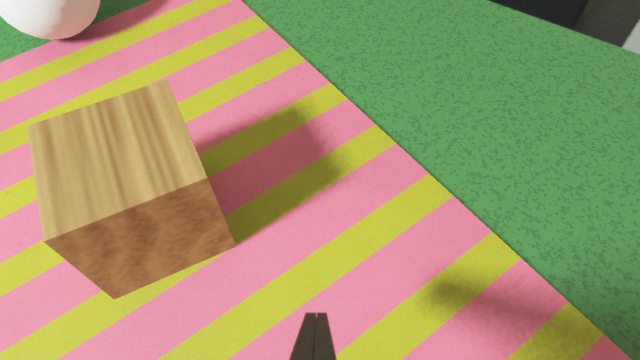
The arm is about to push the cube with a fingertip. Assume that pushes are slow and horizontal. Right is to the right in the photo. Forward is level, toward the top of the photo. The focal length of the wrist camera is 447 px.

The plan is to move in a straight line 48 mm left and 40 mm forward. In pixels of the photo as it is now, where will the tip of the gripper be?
(153, 187)

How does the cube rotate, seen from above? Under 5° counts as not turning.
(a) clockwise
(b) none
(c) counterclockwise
b
